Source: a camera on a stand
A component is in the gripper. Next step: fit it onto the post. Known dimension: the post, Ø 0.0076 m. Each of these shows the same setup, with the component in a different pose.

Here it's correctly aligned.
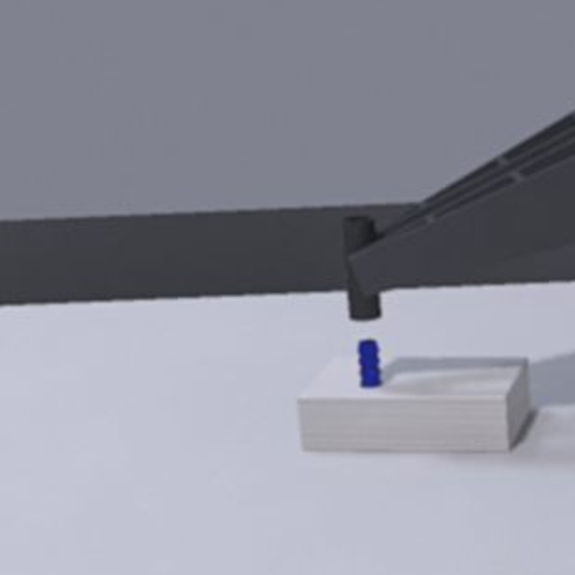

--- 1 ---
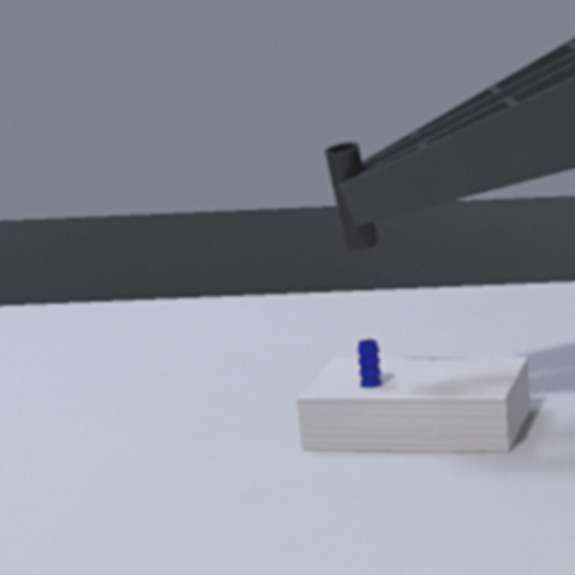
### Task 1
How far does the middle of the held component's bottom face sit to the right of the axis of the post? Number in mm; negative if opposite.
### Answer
+1
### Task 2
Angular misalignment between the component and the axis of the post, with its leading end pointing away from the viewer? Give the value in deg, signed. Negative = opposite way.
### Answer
+9
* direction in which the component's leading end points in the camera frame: [0.15, 0.86, 0.50]

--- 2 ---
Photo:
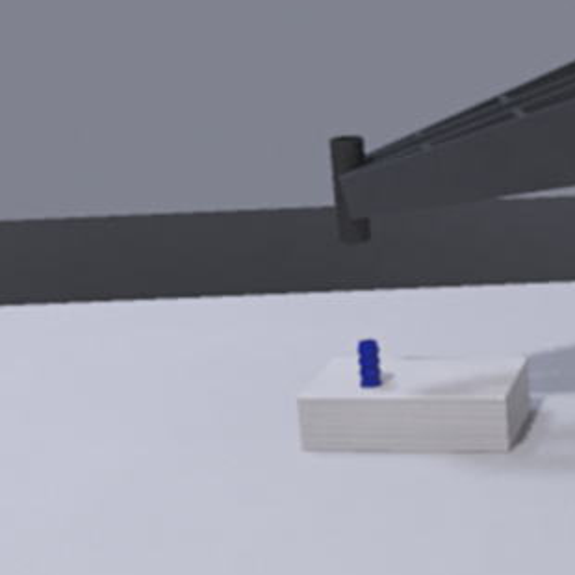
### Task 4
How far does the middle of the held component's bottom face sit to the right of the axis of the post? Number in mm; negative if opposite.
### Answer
-1
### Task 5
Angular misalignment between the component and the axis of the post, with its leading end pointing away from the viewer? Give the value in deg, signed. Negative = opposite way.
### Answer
+2
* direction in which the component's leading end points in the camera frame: [0.04, 0.92, 0.38]

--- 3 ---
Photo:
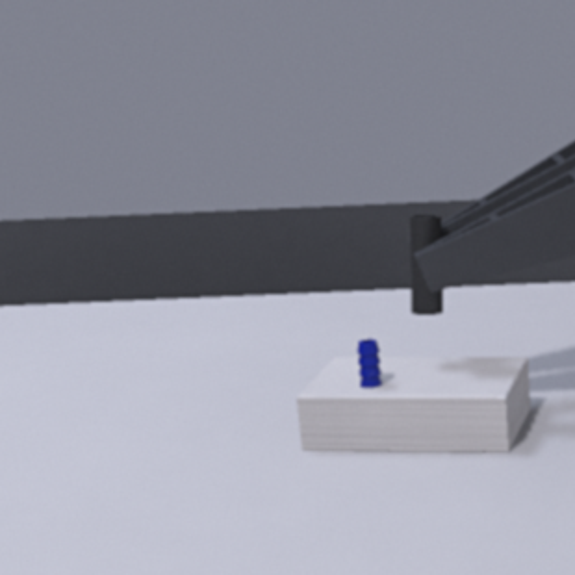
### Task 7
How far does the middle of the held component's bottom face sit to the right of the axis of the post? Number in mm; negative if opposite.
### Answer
+20
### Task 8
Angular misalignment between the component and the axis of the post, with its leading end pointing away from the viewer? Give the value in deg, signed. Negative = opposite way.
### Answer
-5
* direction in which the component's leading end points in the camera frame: [0.01, 0.97, 0.25]
